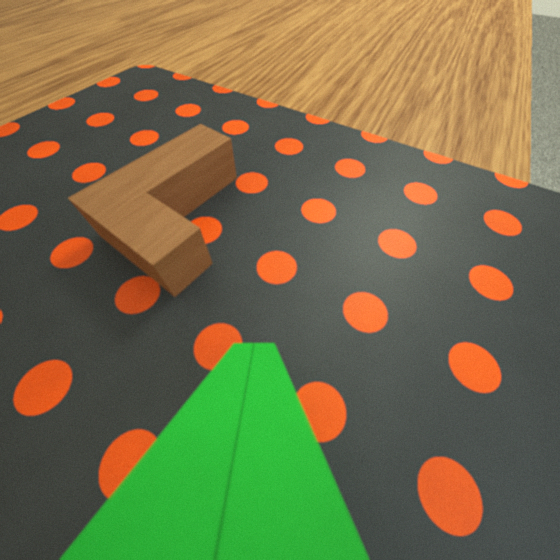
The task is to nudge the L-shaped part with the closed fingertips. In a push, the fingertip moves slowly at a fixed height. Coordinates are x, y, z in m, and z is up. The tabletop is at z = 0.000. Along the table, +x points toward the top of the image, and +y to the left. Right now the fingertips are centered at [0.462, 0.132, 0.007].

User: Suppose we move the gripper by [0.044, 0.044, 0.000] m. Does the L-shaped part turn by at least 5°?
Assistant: Yes
